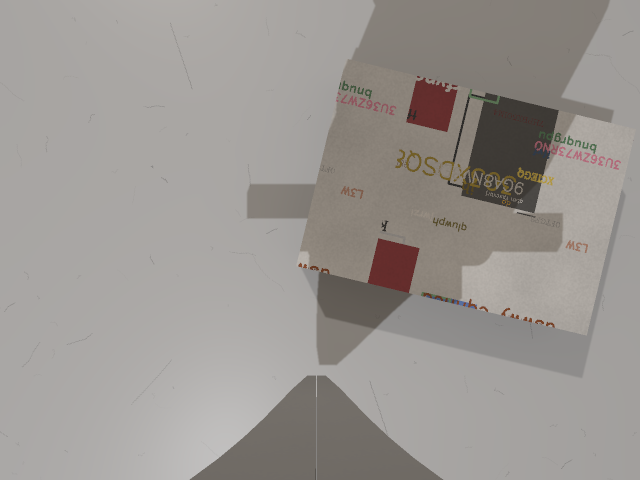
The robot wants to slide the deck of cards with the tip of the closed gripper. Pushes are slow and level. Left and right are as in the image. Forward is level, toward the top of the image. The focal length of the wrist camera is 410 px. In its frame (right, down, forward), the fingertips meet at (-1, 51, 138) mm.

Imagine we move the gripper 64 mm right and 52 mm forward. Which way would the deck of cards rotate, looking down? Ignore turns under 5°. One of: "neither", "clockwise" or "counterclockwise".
counterclockwise

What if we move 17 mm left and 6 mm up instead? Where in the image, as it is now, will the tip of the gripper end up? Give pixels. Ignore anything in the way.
(263, 396)

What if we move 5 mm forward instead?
(315, 374)

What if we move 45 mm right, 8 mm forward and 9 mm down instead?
(440, 359)

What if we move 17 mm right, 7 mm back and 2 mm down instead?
(367, 409)
